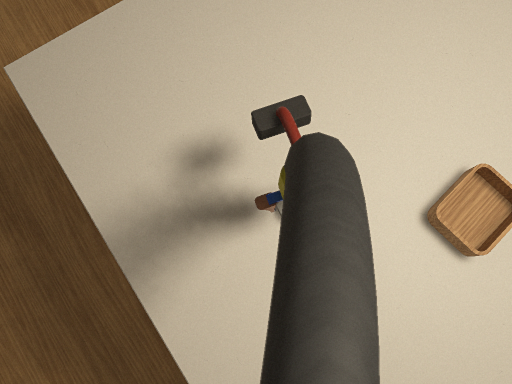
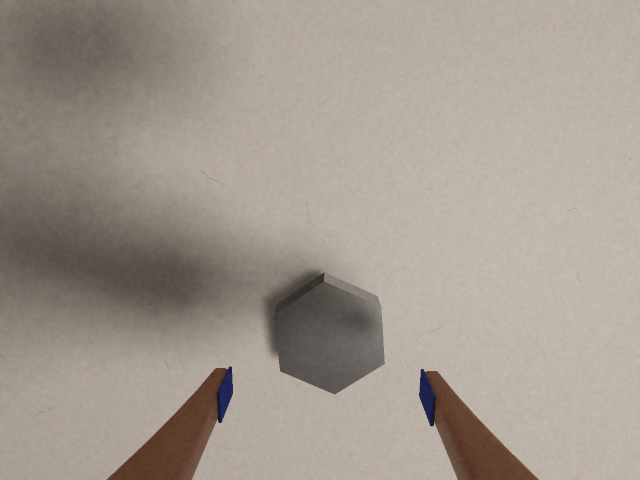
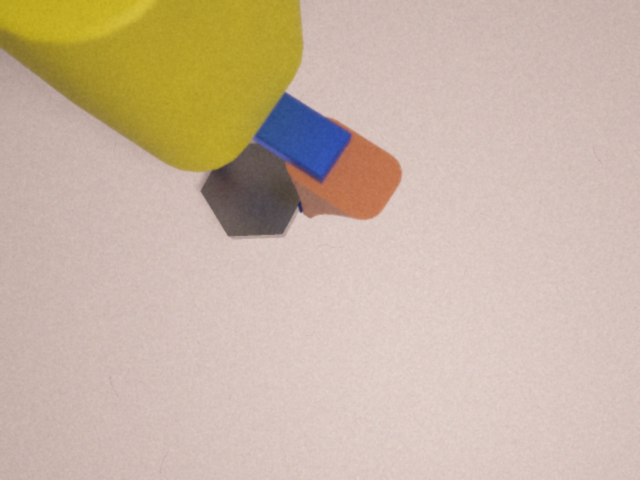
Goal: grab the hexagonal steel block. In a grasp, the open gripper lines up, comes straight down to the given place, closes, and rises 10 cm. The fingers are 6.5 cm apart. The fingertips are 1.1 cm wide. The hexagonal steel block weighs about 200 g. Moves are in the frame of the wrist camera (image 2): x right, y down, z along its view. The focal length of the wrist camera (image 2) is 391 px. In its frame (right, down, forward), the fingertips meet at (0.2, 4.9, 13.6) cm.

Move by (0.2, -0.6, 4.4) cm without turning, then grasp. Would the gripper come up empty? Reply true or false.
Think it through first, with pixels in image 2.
Open fingertips: (258, 333) and (400, 335)
Their height above the table: 0.7 cm
Way in: clear.
The fingers overlap it by 0.6 cm from their tips.
Width at the pads: 4.8 cm
Once gripped, the pads press on it about 5° from head-on.
Weight: about 200 g
Center of mass: (329, 333), 0.1 cm horizontally from the middle of where it's gripped
The pads can hold that.
Answer: false

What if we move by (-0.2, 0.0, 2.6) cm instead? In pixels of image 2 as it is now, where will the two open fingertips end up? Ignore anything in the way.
(242, 357) and (399, 359)
